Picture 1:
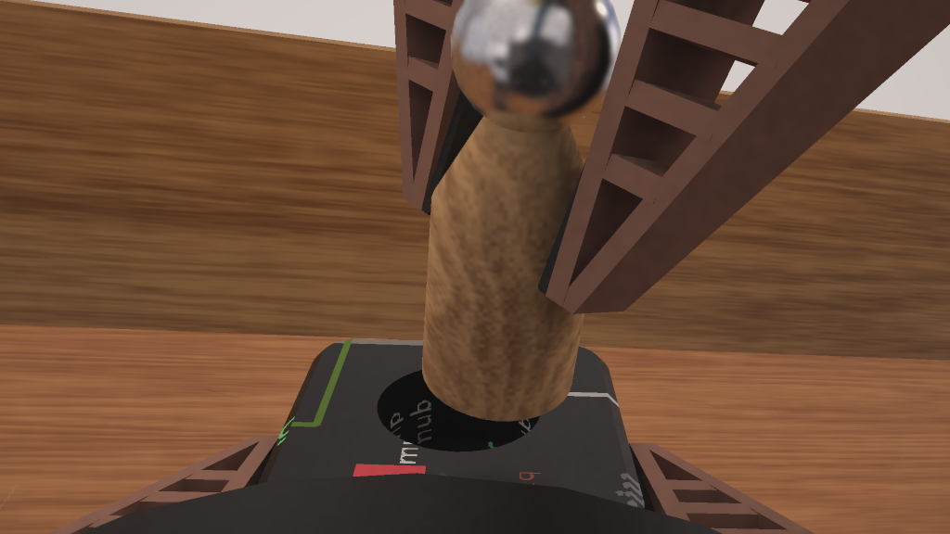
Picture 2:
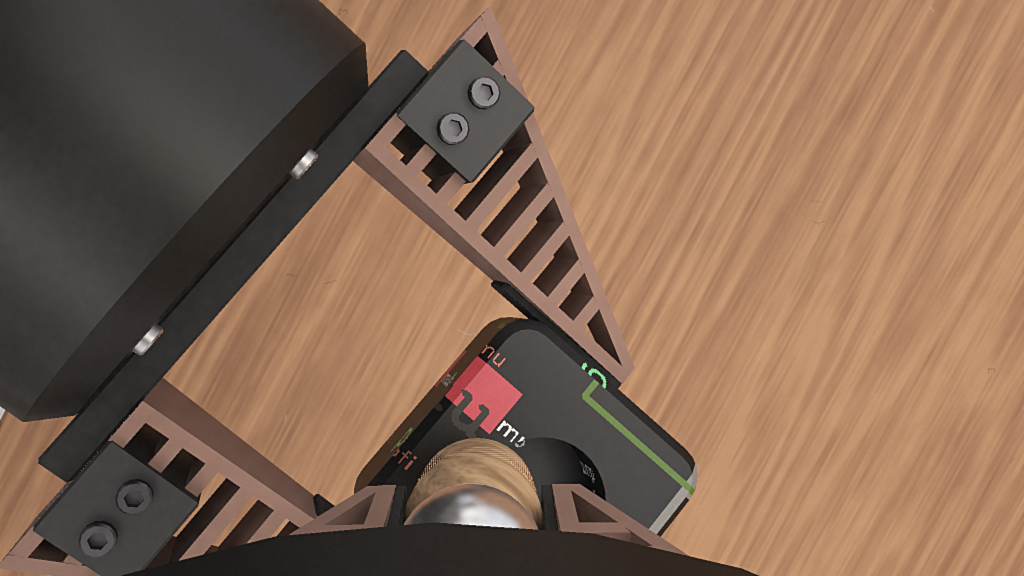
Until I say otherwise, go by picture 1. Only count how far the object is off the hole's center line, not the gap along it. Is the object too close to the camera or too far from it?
Too close
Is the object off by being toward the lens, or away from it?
Toward the lens, 13.4 mm.
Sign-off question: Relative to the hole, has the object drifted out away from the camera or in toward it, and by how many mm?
In toward the camera, 13.4 mm
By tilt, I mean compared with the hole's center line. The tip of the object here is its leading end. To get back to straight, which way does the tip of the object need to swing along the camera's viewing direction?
Toward the camera
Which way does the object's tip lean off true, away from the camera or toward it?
Away
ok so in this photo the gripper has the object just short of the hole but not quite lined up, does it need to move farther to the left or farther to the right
farther to the left
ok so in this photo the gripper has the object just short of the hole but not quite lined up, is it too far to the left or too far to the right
too far to the right
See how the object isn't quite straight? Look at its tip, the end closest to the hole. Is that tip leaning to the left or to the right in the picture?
Left
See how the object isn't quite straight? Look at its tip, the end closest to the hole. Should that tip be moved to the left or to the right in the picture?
Right
